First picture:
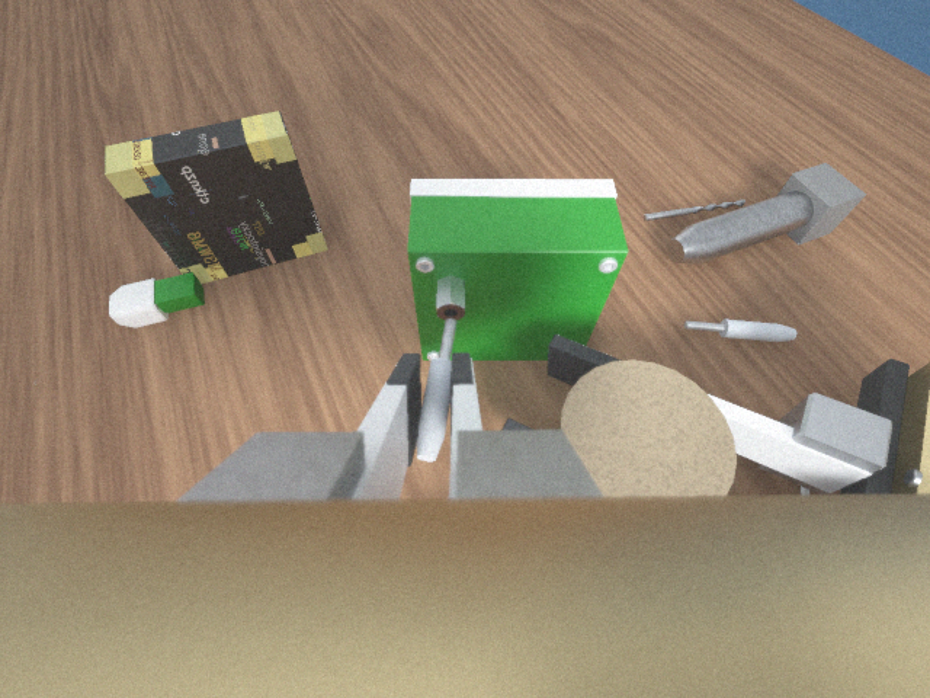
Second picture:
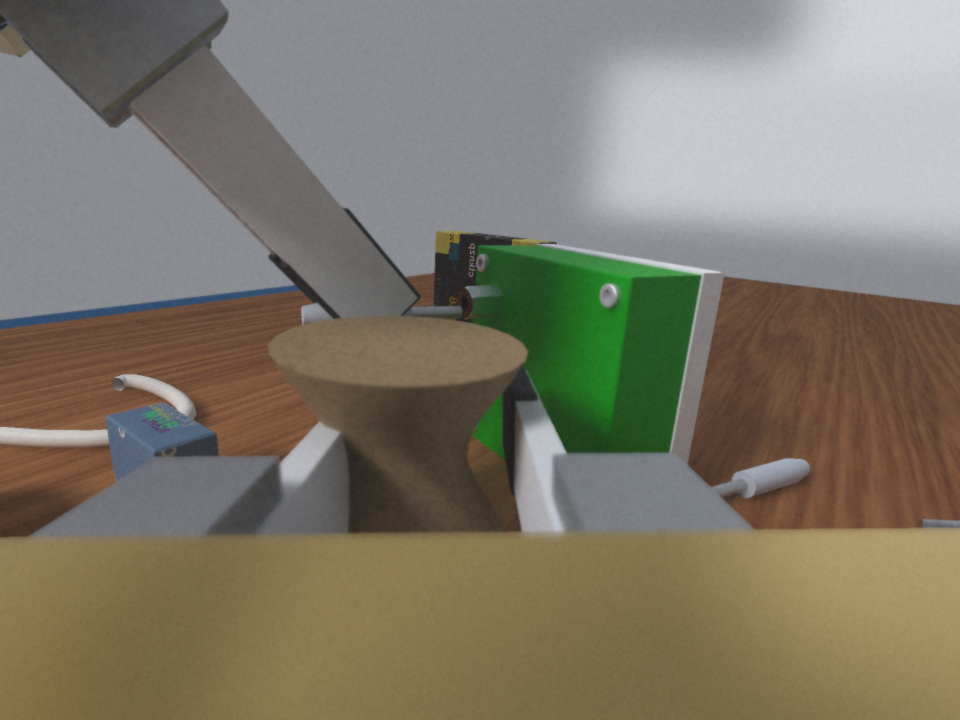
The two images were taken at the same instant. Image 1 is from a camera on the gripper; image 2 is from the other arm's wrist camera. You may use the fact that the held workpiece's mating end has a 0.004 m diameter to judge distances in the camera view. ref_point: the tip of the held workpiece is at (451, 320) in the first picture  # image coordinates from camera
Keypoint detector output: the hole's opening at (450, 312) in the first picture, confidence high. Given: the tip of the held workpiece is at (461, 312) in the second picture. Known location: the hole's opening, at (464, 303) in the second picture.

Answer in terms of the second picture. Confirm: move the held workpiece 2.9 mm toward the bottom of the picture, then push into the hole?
No. That move goes the wrong way. Swing the held workpiece's back end 2.2° toward the bottom of the picture and 7.7° nearer to the camera, pivoting on its tip. Move the held workpiece 2.9 mm toward the top of the picture. Then guide it straight in.
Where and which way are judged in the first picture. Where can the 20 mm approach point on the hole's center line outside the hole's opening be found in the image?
(450, 363)
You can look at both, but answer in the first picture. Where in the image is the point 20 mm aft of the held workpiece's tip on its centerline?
(442, 370)
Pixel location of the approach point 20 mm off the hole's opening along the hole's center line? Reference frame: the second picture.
(408, 306)
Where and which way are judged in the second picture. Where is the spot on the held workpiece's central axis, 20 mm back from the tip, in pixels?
(402, 313)
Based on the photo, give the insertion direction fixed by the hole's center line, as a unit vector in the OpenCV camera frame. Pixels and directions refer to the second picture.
[0.85, -0.10, 0.51]
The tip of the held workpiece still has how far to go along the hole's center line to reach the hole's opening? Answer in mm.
1.2 mm
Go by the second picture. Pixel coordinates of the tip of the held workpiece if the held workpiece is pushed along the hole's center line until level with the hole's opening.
(464, 312)
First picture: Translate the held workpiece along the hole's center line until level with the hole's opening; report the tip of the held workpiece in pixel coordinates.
(451, 317)
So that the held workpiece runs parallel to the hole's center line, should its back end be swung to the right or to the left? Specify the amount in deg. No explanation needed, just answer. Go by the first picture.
8.0° right
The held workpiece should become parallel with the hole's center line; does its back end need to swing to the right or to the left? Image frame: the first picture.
Right
